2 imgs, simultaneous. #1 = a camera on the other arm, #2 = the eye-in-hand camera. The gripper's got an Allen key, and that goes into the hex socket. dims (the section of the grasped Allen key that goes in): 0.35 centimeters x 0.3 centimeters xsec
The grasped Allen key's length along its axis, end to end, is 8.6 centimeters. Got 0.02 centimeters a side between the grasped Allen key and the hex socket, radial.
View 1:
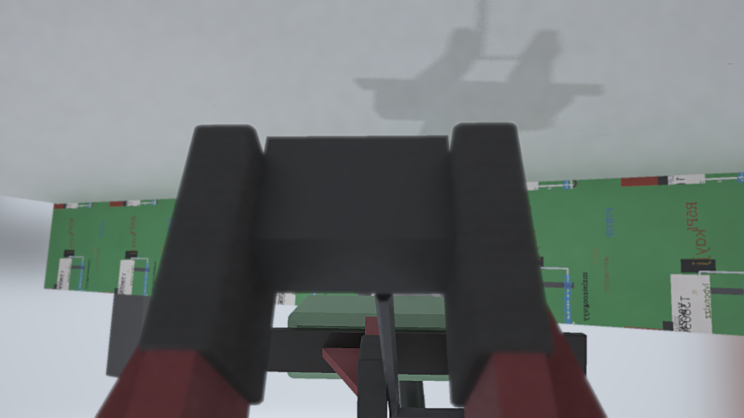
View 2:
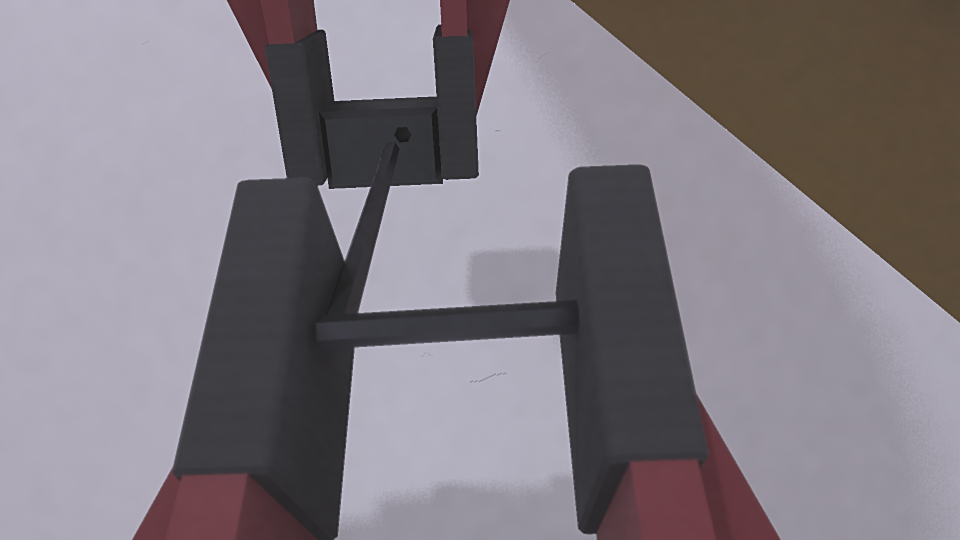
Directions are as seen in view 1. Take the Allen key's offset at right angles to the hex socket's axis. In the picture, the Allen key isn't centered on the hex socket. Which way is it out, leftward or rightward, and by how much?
Leftward, 1 mm

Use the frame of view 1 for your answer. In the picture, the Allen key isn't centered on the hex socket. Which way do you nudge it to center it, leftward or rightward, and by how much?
Rightward, 1 mm

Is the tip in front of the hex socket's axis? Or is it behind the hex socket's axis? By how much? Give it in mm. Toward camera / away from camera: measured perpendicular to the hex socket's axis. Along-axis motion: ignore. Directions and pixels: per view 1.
0 mm

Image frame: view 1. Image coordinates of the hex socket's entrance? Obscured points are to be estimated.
(391, 265)

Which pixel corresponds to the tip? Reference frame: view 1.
(383, 294)

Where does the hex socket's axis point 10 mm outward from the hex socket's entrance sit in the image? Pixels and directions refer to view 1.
(391, 292)

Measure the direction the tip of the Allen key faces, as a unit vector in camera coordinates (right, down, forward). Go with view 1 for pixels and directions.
[-0.06, -0.57, -0.82]

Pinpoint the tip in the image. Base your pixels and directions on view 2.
(391, 148)

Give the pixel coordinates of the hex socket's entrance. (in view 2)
(402, 135)

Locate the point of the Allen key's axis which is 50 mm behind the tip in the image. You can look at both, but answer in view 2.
(369, 222)

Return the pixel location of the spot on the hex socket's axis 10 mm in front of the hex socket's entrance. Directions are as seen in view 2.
(399, 144)

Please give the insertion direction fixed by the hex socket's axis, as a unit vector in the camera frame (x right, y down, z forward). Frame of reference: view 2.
[-0.02, -0.38, 0.92]

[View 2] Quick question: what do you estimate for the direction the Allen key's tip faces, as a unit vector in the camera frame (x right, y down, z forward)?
[-0.05, -0.38, 0.92]

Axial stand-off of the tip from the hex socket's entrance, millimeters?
12 mm

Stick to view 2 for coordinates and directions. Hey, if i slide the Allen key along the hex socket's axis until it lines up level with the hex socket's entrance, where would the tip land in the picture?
(396, 137)

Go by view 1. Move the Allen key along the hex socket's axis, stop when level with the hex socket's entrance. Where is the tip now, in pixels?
(382, 262)

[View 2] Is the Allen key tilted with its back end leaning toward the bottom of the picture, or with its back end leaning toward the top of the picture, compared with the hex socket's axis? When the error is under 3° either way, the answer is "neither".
neither
